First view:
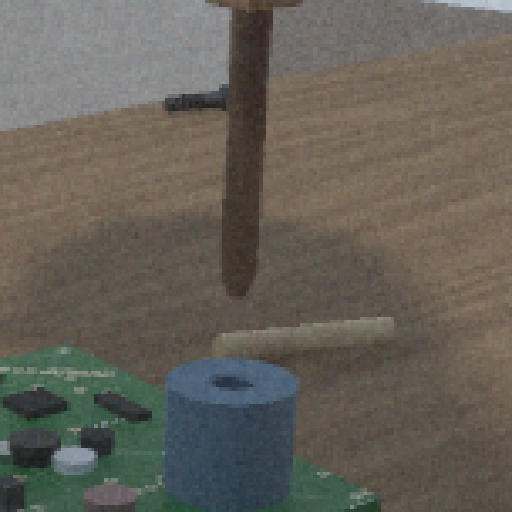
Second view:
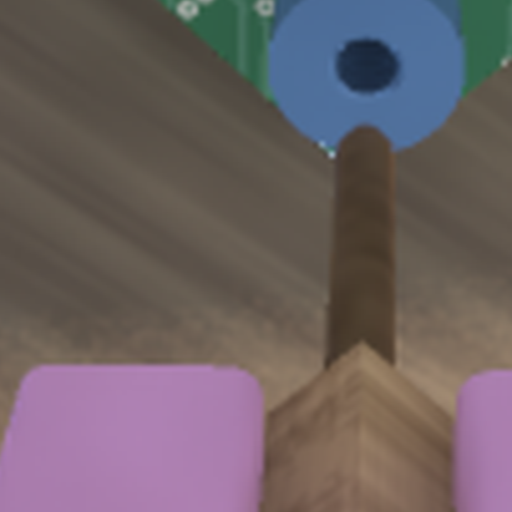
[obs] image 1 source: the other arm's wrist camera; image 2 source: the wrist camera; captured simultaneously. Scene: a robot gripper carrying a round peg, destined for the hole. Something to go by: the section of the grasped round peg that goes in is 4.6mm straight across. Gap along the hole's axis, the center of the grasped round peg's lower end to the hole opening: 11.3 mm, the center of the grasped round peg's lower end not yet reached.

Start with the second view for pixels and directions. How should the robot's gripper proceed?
It's lined up and straight, so guide it straight in.
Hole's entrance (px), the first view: (232, 380)
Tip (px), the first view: (236, 295)
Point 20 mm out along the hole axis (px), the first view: (240, 225)
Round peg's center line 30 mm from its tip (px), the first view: (251, 43)
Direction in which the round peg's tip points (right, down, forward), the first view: [0.00, 0.88, 0.48]
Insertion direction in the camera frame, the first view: [0.00, 0.88, 0.48]
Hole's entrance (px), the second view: (366, 69)
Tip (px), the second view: (365, 136)
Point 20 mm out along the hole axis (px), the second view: (364, 194)
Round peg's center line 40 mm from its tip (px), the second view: (358, 473)
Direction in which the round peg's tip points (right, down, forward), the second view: [-0.04, -0.50, 0.86]
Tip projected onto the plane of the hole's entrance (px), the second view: (366, 69)
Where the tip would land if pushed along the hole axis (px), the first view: (232, 380)

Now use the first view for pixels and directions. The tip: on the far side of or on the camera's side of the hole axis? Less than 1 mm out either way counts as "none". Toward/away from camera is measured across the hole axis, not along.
none
